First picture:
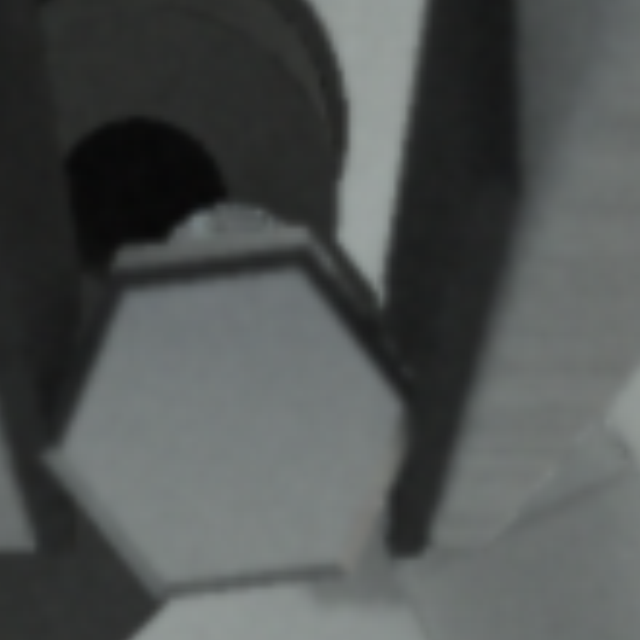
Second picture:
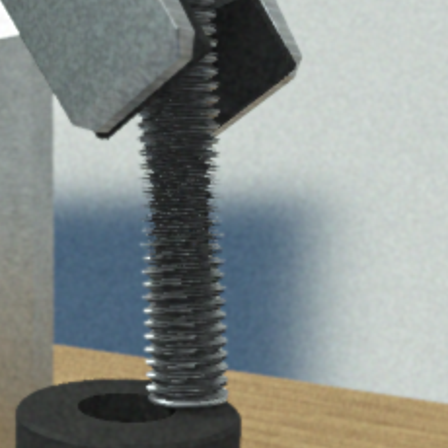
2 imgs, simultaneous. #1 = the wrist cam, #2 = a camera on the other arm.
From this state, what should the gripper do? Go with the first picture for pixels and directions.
Tilt the held screw's rear end 4 degrees toward the bottom of the picture, pivoting on its tip. Shift the held screw 5.0 mm to the left and 3.8 mm toward the top of the picture. Then push it straight in.
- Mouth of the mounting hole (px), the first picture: (139, 206)
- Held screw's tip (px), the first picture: (232, 276)
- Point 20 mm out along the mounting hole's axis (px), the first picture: (120, 280)
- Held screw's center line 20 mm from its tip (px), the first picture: (232, 329)
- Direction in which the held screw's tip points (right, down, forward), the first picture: [0.00, -0.19, 0.98]
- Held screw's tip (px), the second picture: (187, 399)
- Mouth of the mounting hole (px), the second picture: (126, 406)
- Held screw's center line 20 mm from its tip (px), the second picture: (180, 195)
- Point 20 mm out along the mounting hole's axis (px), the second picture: (129, 200)
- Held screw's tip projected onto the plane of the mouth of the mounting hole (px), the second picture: (187, 403)
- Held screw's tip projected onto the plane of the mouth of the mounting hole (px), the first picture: (232, 275)

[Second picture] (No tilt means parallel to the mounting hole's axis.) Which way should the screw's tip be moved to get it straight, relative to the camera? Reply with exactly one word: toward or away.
away

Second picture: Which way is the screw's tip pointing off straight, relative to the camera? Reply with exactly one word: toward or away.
toward

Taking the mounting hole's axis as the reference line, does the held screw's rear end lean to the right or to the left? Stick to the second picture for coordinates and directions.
Left

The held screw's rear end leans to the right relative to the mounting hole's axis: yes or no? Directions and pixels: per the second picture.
No
